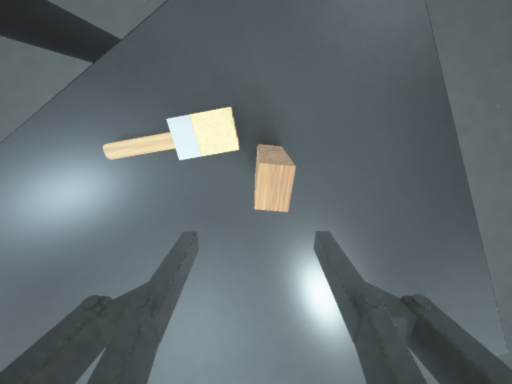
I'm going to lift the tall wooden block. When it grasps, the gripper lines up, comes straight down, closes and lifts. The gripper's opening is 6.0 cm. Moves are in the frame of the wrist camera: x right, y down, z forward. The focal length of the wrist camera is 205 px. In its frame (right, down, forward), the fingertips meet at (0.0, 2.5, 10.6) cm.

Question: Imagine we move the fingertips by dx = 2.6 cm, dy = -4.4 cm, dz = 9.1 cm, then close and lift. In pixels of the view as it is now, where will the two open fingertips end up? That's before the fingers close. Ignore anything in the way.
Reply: (252, 172) and (315, 172)

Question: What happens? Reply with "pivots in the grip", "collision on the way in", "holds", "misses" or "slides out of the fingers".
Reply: holds

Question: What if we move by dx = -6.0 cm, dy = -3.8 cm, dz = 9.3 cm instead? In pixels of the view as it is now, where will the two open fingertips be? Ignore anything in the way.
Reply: (163, 178) and (225, 178)

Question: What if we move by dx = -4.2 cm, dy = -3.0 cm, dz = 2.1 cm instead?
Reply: (138, 183) and (236, 183)

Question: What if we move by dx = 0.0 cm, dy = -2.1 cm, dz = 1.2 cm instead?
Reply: (204, 198) and (308, 198)
